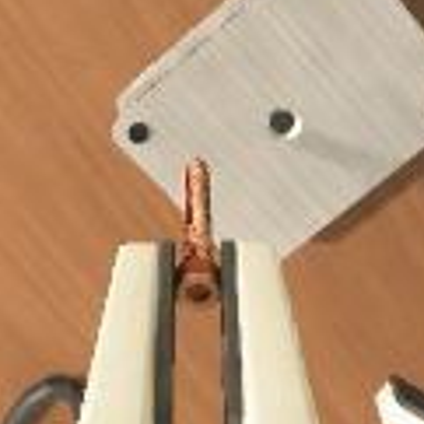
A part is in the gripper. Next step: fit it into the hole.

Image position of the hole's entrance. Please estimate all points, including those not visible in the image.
(283, 123)
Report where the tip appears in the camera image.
(197, 168)
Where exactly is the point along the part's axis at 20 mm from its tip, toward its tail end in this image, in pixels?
(197, 230)
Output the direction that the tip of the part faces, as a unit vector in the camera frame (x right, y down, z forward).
[0.00, -0.61, 0.79]
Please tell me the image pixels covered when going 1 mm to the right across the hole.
4.4
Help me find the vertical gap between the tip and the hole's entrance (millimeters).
26
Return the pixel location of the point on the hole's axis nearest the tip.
(301, 164)
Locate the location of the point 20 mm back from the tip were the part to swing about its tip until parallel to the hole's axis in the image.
(201, 210)
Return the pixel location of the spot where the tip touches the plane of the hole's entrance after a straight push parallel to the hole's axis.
(192, 127)
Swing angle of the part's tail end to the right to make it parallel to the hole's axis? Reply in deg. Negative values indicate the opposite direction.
5
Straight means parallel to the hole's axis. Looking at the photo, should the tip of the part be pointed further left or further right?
It should be pointed further left.
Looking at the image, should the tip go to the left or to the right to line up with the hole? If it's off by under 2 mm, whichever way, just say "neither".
right
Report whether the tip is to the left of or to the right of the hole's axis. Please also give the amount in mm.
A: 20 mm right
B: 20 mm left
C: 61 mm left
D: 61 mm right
B
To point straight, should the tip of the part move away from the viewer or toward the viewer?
away
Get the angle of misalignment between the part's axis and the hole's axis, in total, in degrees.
12
